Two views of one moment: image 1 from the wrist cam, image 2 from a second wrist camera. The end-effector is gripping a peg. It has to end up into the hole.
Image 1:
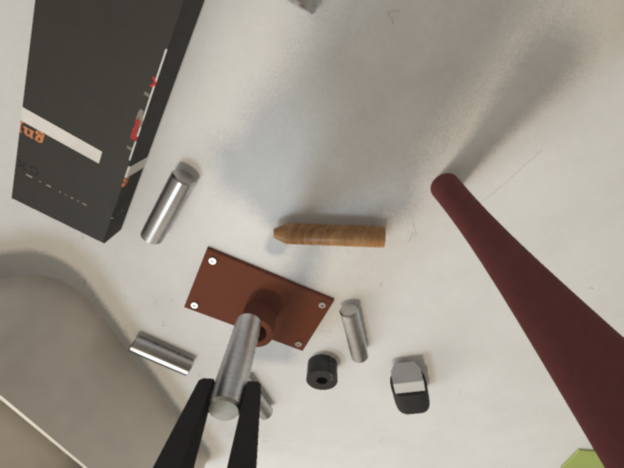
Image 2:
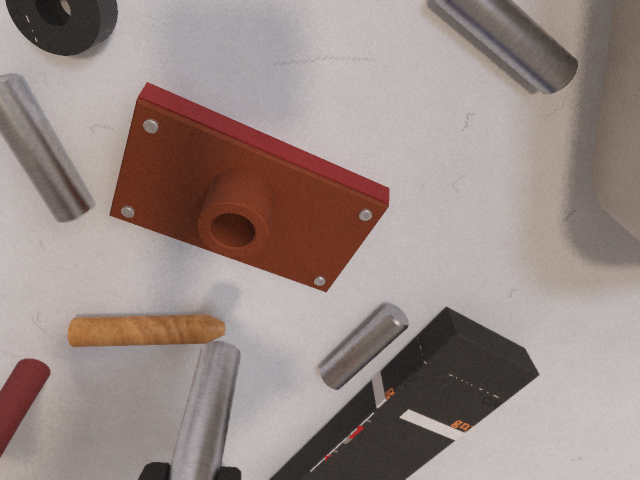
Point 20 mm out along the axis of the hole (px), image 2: x=219, y=282
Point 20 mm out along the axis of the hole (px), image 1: x=248, y=362
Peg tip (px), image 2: x=221, y=351
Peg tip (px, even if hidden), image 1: x=248, y=322
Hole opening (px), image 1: x=255, y=333
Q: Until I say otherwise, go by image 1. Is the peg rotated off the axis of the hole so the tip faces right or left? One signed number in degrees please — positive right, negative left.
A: 0
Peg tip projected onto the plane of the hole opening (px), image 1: x=256, y=294
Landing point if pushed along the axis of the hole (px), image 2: x=234, y=294
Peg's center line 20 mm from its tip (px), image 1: x=239, y=356
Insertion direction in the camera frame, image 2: [0.03, -0.65, 0.76]
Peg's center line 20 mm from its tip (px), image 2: x=206, y=417
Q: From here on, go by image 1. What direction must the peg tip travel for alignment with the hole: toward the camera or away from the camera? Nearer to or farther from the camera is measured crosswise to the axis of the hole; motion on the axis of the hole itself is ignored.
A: Away
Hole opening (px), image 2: x=232, y=231
